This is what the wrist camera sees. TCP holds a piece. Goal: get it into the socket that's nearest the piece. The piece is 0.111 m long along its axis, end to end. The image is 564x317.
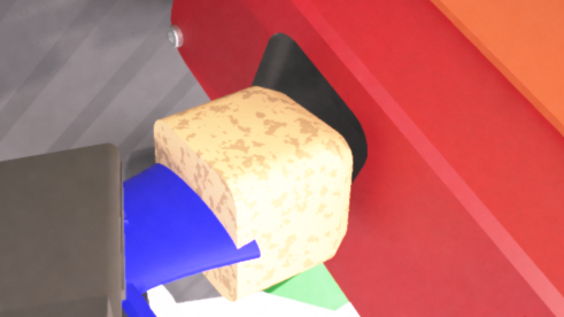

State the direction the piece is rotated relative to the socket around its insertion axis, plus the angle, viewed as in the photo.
counterclockwise, 23.0°
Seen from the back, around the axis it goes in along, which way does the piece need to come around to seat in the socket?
Clockwise
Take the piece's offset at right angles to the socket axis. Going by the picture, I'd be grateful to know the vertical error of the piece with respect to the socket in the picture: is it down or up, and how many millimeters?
Down, 6 mm
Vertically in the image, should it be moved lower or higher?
Higher
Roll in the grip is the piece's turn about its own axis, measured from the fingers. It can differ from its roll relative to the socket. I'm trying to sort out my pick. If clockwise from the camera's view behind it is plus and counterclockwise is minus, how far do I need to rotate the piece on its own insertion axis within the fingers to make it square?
-13.5°
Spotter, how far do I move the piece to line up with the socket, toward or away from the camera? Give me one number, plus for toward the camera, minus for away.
-4 mm
